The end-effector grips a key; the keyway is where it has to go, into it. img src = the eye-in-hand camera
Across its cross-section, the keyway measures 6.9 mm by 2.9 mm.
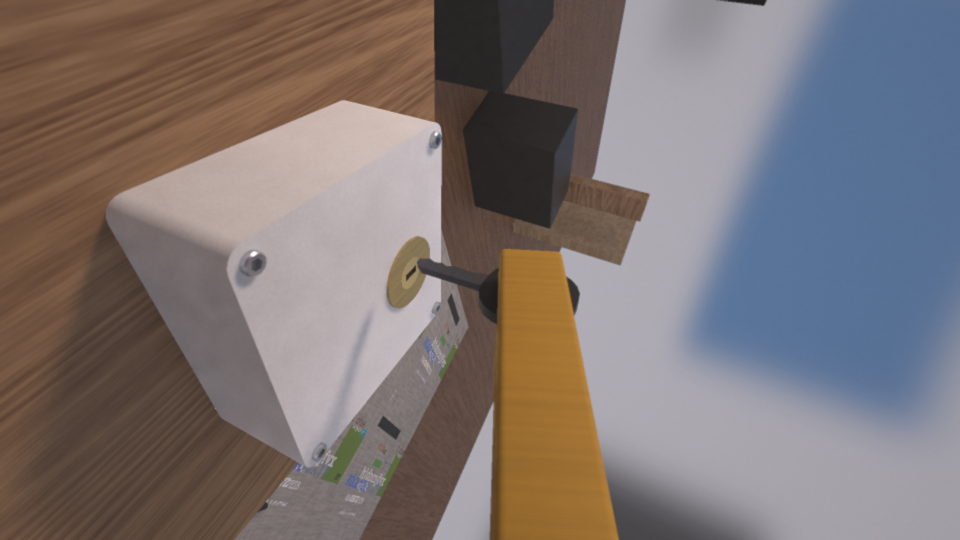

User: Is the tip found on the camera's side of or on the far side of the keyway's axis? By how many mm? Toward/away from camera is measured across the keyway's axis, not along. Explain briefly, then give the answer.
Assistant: Tip at (418, 262), keyway at (410, 273)
Gap along the axis ≈ 10.4 mm
Pushed straight in, it lands at (391, 252)
Its miss has a component of 25.2 px towards the camera
Scale that way ≈ 1.34 px/mm
Offset = 25.2 / 1.34 = 18.8 mm
Final answer: camera's side, 18.8 mm

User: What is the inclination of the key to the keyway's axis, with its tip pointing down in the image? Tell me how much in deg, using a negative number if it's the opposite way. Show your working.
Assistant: Tip at (418, 262)
50 mm back along its center line: (571, 309)
If it were straight, that would be at (569, 317)
The difference has a component of 7.6 px up in the image
At about 3.55 px/mm, that's 7.6 / 3.55 = 2.1 mm
Its back end leans asin(2.1 / 50) = 2° that way, so its tip points down in the image
Final answer: 2

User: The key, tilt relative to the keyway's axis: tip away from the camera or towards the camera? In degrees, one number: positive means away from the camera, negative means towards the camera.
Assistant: 3

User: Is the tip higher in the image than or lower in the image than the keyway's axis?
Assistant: higher

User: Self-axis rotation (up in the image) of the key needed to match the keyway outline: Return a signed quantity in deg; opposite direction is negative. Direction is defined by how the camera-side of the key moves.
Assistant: -4

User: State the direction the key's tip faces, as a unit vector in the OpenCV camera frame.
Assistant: [-0.90, -0.27, 0.34]
